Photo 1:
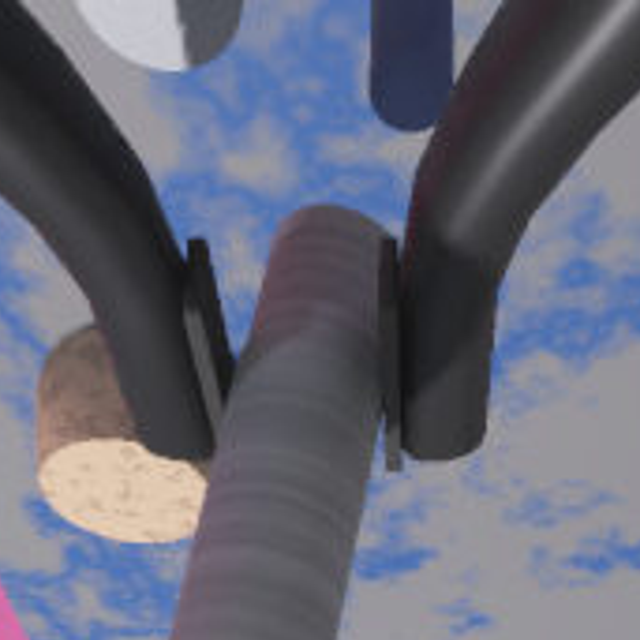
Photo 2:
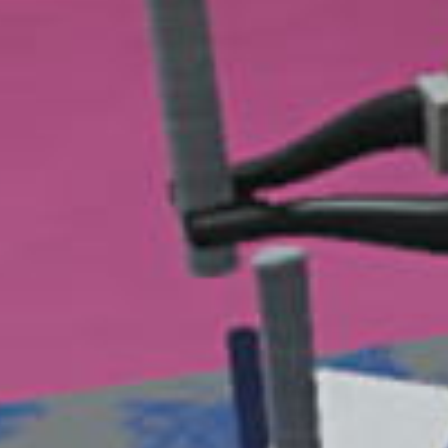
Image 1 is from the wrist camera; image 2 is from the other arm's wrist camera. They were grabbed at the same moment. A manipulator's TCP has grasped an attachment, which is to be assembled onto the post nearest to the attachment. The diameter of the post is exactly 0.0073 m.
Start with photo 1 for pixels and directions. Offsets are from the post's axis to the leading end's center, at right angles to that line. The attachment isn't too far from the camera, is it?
Yes, it is.

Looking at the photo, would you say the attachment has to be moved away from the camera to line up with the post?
No

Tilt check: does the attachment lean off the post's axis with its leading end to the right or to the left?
Right

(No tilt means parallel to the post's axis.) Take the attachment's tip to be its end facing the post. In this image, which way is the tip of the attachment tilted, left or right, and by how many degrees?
Right, 9 degrees
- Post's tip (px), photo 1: (411, 93)
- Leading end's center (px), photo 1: (339, 259)
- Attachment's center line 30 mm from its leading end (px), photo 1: (270, 566)
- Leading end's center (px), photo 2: (214, 268)
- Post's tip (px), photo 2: (242, 334)
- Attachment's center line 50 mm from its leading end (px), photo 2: (181, 38)
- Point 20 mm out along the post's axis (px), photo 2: (233, 253)
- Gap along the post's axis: 14 mm
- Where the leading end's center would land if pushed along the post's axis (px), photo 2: (220, 323)
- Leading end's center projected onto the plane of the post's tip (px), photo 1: (342, 132)

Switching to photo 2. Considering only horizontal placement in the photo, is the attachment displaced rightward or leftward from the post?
It's displaced leftward.

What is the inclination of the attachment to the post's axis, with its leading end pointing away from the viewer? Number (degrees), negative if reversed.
-9

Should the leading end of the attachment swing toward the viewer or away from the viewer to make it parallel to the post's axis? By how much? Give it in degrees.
Away, 9°
